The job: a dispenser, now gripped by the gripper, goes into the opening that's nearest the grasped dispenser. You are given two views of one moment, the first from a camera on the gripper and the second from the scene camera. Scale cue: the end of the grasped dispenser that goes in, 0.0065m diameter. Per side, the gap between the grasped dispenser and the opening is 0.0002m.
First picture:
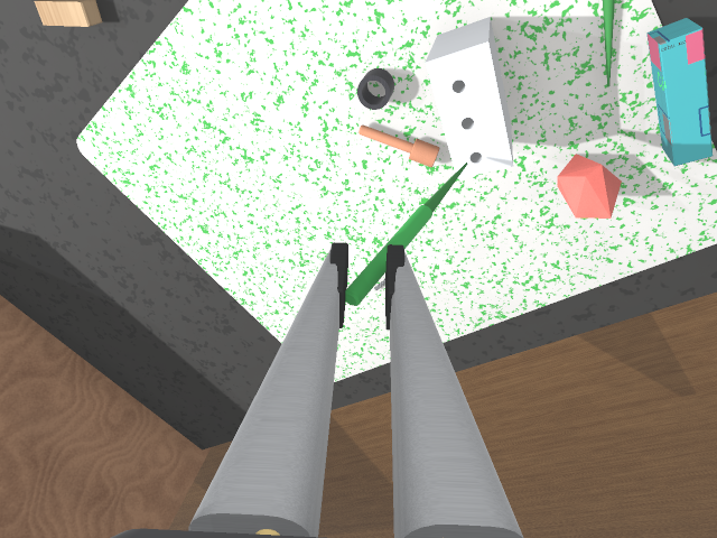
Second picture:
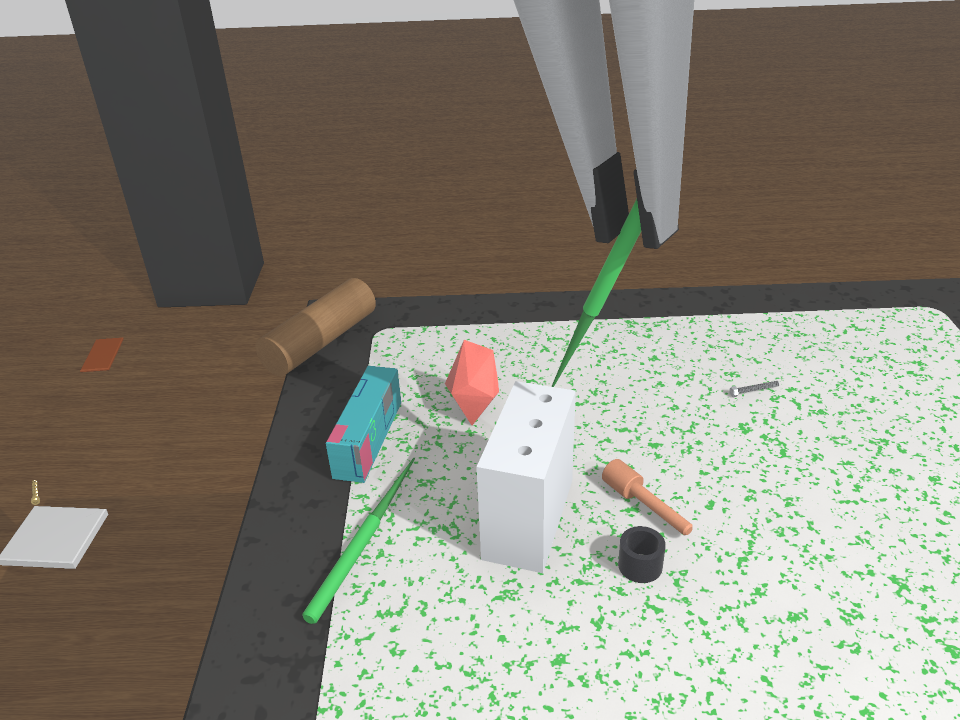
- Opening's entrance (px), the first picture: (476, 157)
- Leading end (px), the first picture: (466, 163)
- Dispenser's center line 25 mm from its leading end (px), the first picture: (448, 185)
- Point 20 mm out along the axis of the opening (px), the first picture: (474, 173)
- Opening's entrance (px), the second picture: (545, 398)
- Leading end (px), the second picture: (552, 386)
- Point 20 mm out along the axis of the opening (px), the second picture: (545, 367)
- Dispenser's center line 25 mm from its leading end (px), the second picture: (570, 351)
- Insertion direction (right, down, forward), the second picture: [0.03, 0.81, 0.58]
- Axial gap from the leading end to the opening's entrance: 11 mm
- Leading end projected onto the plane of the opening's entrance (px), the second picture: (552, 402)
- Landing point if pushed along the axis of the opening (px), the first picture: (467, 155)
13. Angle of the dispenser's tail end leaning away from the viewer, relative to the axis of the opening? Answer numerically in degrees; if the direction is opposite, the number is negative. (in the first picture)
5
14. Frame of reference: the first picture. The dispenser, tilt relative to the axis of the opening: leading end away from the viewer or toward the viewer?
Toward
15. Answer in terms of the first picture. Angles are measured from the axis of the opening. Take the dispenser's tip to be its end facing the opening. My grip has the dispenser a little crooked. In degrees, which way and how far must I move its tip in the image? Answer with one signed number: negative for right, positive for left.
19°
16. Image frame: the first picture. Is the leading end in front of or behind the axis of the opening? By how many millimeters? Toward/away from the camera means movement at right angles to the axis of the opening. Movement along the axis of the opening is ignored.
1 mm in front
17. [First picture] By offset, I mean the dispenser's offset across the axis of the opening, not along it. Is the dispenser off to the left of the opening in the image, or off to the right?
It's off to the left.
